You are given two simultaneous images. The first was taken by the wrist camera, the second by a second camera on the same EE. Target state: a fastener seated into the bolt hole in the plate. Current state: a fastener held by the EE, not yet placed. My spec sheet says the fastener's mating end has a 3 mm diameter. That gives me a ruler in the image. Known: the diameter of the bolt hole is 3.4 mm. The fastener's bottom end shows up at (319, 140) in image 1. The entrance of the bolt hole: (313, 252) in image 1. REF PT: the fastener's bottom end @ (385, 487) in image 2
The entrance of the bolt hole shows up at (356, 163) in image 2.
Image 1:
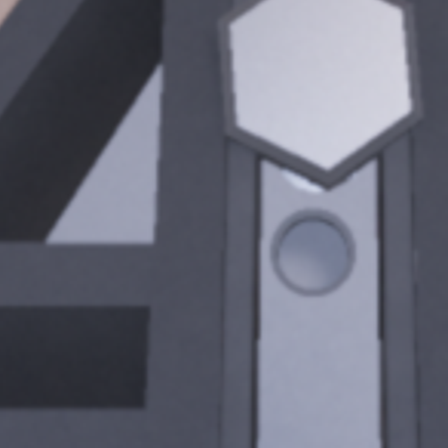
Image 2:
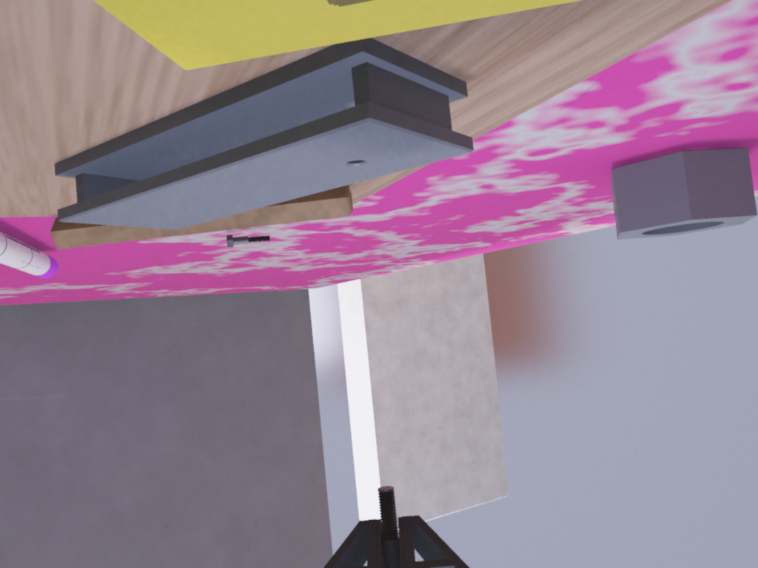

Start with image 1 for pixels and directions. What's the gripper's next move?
It's lined up and straight, so guide it straight in.
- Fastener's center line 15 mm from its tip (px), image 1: (319, 77)
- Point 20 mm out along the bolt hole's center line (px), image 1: (312, 221)
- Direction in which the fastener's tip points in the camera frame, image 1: [0.00, 0.29, 0.96]
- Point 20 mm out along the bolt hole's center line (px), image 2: (366, 274)
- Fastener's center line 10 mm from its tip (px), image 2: (391, 546)
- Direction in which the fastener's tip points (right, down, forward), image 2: [-0.10, -0.99, 0.07]
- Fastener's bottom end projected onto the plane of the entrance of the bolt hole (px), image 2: (354, 163)
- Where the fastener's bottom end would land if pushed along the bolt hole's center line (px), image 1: (319, 260)
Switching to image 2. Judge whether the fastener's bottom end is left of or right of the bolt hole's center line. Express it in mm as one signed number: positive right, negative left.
-0.3
